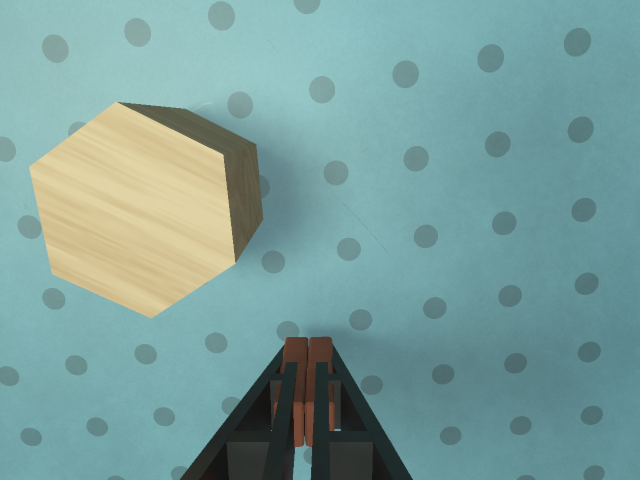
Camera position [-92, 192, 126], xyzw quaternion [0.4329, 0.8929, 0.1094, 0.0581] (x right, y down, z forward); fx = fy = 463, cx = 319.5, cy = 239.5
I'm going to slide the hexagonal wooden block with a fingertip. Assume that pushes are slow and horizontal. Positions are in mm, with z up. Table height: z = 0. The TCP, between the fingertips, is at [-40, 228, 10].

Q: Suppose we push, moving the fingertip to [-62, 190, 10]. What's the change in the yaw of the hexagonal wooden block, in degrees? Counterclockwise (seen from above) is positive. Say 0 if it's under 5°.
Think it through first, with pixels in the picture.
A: The push goes from [309, 354] to [243, 209].
In the picture, it goes mostly up.
The center of mass is at [170, 198]. Projected to the push's height, it's at [185, 191].
The push's line passes right of the center of mass.
Pushing up, right of the center of mass, turns it counterclockwise.
Answer: 12

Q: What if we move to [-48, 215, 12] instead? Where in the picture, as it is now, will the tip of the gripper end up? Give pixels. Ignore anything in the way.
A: [288, 310]
